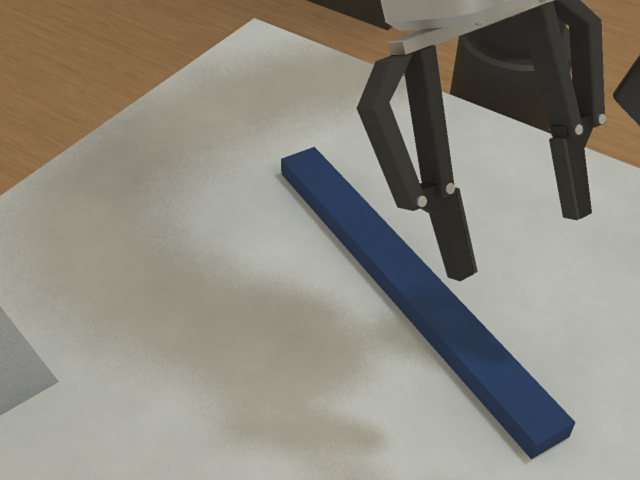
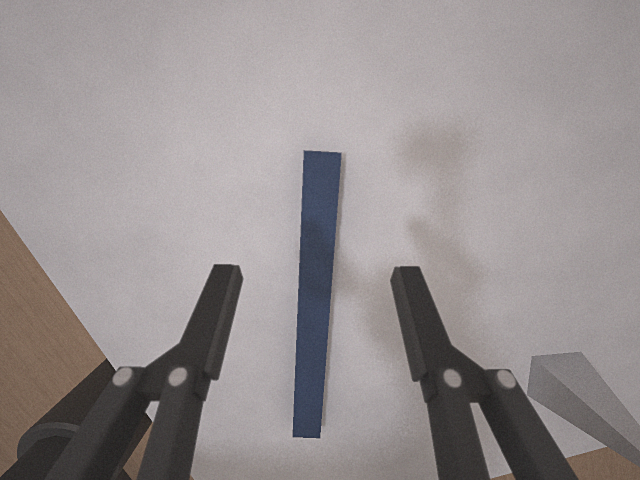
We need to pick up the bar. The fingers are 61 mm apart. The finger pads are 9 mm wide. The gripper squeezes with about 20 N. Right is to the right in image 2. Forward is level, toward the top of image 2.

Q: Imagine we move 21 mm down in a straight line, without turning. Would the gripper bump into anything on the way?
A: No
